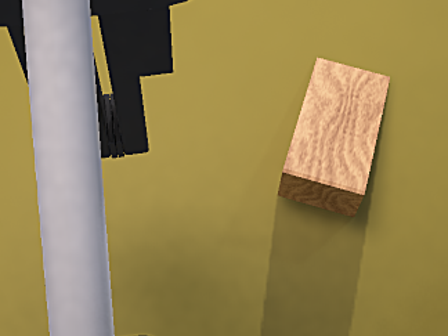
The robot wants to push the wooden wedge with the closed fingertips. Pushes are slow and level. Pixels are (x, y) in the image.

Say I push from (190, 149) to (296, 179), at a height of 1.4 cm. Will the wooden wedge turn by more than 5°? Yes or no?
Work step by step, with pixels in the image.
In the image, it goes mostly right.
The center of mass is at (332, 146).
The push's line passes below the center of mass.
Pushing right, below the center of mass, turns it counterclockwise.
Answer: Yes
